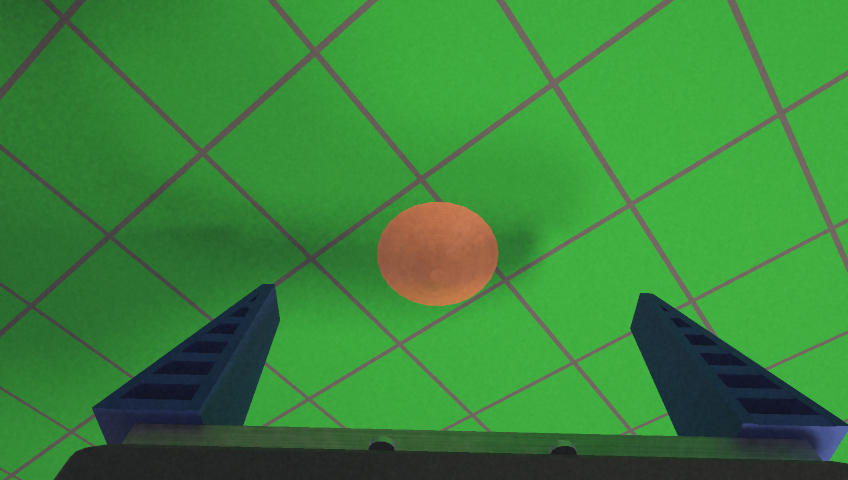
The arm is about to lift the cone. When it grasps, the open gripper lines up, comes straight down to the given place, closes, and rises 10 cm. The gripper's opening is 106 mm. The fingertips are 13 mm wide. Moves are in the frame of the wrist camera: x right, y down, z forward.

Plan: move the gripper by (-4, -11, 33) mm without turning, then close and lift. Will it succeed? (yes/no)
no

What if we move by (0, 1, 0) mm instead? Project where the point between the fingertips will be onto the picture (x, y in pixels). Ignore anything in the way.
(456, 309)

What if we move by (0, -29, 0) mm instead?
(455, 210)

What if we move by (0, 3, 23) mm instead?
(451, 305)

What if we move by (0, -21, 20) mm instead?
(452, 236)

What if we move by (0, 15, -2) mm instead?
(456, 360)

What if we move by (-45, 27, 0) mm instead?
(302, 399)

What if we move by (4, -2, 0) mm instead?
(470, 301)
